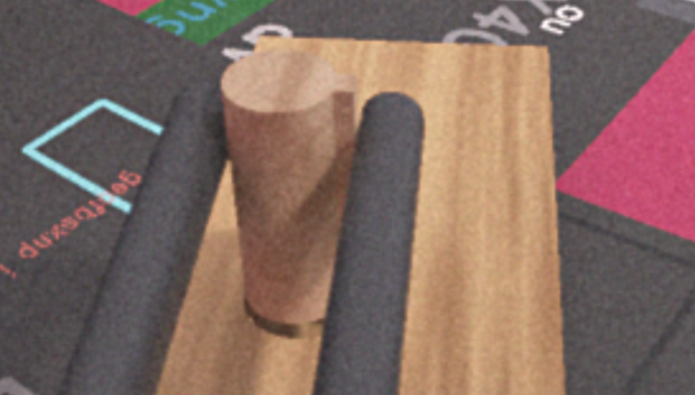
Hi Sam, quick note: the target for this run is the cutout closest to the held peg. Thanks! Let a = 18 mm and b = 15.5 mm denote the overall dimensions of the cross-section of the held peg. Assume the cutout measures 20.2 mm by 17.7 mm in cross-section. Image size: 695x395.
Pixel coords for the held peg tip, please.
[295, 287]

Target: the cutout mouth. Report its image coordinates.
[301, 296]

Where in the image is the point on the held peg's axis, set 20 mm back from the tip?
[287, 186]

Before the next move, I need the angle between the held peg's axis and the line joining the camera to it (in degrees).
47

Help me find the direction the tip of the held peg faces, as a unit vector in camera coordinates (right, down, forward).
[-0.03, 0.89, 0.45]

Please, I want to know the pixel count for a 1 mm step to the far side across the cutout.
4.4

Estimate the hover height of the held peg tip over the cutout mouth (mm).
2.0

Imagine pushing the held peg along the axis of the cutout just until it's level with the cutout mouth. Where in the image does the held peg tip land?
[296, 297]

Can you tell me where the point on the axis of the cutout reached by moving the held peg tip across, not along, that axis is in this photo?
[300, 286]

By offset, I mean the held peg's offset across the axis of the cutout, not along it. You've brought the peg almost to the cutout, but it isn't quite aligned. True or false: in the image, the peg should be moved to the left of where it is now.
False

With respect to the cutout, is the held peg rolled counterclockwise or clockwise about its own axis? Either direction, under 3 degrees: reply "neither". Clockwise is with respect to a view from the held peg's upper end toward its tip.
neither
